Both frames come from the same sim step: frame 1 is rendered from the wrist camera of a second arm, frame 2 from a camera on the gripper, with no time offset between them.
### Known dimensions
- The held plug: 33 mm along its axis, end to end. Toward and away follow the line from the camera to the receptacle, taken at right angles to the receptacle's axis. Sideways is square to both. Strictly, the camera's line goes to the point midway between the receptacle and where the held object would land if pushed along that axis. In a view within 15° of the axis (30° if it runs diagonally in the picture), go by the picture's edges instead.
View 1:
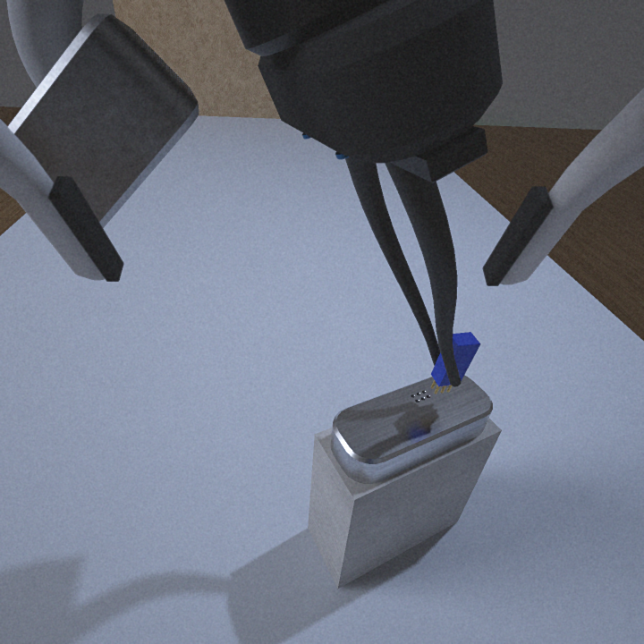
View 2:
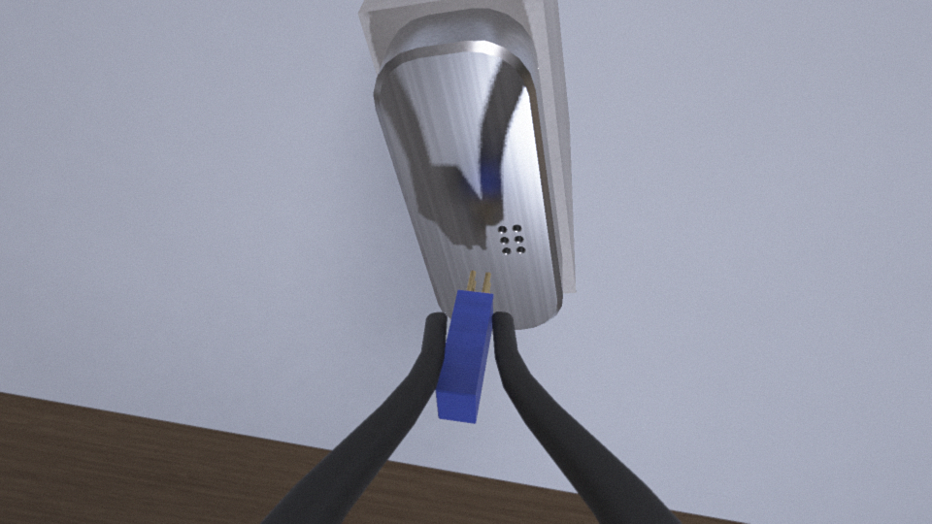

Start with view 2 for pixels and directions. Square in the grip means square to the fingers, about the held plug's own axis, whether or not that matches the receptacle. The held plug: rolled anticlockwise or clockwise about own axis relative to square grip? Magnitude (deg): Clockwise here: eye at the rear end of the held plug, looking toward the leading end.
anticlockwise, 1 degree
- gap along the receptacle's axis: 10.5 mm
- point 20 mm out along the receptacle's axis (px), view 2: (507, 300)
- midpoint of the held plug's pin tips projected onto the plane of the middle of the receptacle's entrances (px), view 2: (484, 252)
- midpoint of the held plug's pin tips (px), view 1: (440, 389)
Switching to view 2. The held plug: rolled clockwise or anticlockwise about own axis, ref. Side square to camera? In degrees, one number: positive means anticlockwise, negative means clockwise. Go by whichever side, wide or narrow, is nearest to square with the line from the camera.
7
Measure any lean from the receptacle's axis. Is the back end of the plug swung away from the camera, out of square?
Yes
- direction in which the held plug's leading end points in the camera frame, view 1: [-0.15, 0.76, 0.63]
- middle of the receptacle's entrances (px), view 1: (420, 396)
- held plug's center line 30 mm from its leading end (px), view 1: (462, 344)
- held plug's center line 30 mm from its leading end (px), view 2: (458, 393)
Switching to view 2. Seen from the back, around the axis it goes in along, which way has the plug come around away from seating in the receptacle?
Clockwise
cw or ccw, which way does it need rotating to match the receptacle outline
ccw
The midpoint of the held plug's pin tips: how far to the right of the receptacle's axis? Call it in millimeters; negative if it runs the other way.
-6.5
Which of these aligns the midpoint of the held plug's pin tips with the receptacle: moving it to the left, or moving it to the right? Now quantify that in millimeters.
right, 6.5 mm
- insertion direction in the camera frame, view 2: [0.09, -0.69, 0.72]
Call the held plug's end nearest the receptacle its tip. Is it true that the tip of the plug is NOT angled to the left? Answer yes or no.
yes
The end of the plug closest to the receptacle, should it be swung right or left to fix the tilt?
It should be swung left.
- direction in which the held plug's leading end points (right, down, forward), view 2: [0.16, -0.74, 0.66]
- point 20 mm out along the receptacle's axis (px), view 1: (428, 367)
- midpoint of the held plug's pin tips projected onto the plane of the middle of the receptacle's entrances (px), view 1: (435, 404)
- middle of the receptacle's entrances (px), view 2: (511, 239)
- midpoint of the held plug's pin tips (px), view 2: (480, 282)
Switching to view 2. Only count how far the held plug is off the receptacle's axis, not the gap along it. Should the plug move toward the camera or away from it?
toward
